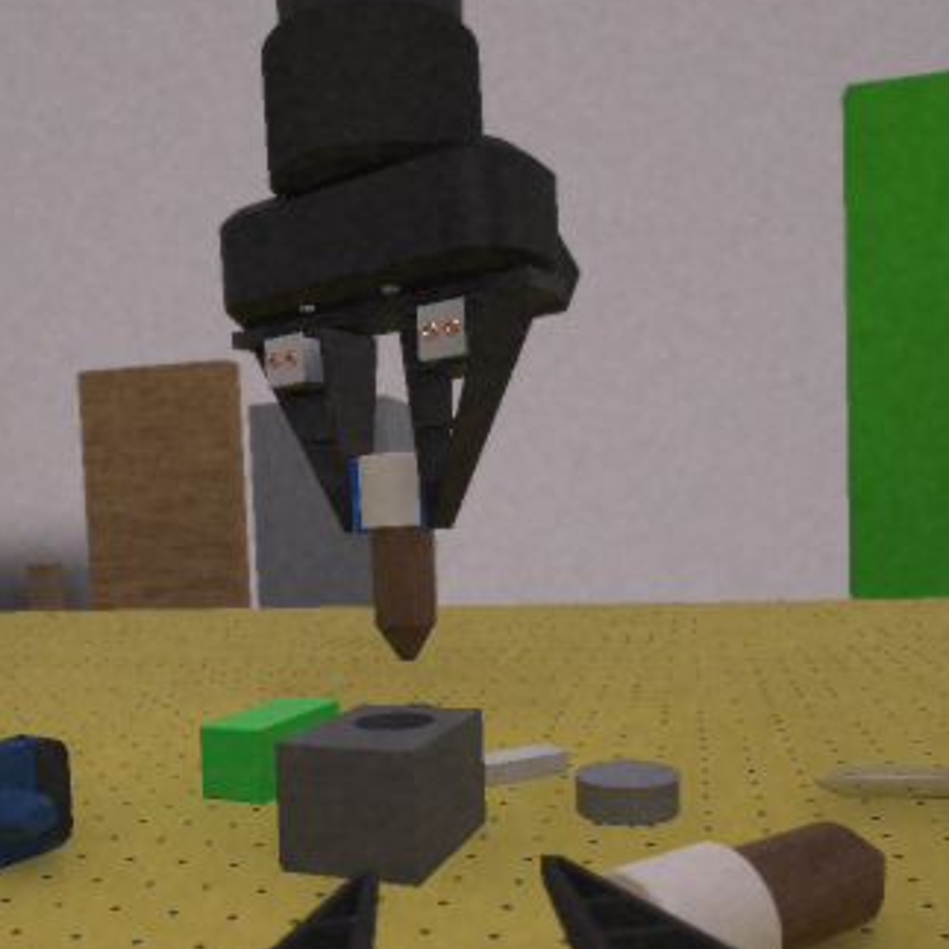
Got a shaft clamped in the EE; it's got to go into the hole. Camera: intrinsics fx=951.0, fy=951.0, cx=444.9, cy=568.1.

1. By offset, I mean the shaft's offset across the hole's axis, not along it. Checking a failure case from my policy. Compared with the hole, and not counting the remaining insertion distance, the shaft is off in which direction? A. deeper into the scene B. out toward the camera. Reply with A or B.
A
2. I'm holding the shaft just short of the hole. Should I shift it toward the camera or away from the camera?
I should shift it toward the camera.
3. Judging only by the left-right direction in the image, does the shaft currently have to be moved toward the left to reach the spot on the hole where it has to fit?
Yes
